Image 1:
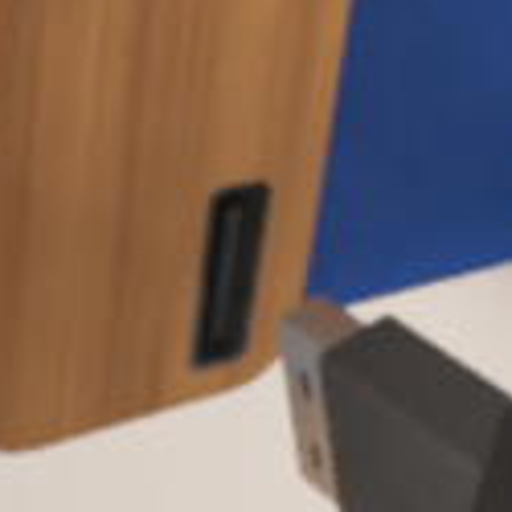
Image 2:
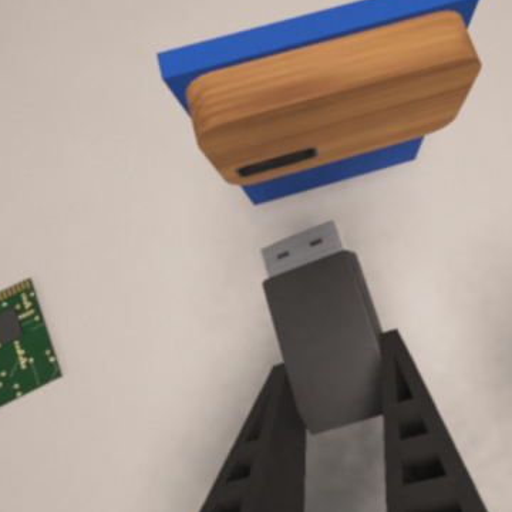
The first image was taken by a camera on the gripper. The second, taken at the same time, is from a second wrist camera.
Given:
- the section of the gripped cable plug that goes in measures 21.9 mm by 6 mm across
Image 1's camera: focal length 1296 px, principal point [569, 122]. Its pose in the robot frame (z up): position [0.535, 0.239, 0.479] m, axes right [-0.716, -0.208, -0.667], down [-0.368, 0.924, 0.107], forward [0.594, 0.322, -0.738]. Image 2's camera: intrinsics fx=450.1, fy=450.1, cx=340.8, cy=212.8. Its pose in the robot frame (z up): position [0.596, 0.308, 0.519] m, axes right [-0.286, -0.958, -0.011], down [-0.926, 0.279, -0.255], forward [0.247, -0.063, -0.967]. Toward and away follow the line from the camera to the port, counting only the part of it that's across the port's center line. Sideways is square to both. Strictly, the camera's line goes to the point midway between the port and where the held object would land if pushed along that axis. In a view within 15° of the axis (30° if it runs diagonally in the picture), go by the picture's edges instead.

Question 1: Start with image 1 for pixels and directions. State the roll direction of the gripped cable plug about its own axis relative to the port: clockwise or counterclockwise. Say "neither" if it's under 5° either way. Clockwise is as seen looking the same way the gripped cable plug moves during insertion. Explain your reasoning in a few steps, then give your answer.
Across its tip, its midline runs from [286, 402] to [333, 373]
Matched to the port, that would run from [286, 395] to [333, 379]
So it's rolled about 17° counterclockwise
So: counterclockwise
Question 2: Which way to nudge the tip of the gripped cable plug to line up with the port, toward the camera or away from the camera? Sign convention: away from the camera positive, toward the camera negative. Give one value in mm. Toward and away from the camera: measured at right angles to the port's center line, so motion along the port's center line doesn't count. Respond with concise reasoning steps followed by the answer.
Image 1: tip at [310, 387], port at [229, 277]
Image 2: tip at [299, 235], port at [277, 162]
Let g be the gap along the axis, d the offset away from image 1's camera, and s the offset downward in image 1
s ≈ 3.7 mm
In image 1 it looks 13.5 mm out along the axis: 0.71 g + 0.71 d - 0.01 s = 13.5
In image 2 it looks 0.4 mm across the axis (right is positive): -0.64 d - 0.77 s = 0.4
Solving: g = 24.1 mm, d = -5.1 mm
So: 5.1
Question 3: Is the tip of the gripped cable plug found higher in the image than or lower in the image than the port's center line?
lower
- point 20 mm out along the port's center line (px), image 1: [332, 358]
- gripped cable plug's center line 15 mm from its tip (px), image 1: [406, 460]
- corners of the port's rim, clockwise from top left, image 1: [216, 195], [265, 186], [241, 354], [193, 367]
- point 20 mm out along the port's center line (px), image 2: [295, 226]
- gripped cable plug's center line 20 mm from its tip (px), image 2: [321, 308]
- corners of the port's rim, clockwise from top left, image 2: [237, 169], [313, 147], [315, 156], [242, 177]
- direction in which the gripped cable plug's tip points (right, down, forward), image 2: [-0.31, -0.92, 0.23]
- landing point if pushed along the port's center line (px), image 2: [276, 154]
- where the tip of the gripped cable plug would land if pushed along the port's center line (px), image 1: [183, 283]
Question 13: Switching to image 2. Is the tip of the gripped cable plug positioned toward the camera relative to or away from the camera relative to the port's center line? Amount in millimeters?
6.2 mm toward
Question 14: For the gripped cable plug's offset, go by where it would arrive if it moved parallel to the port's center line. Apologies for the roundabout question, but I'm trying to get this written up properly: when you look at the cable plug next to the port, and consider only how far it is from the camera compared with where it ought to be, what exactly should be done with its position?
Move it farther from the camera
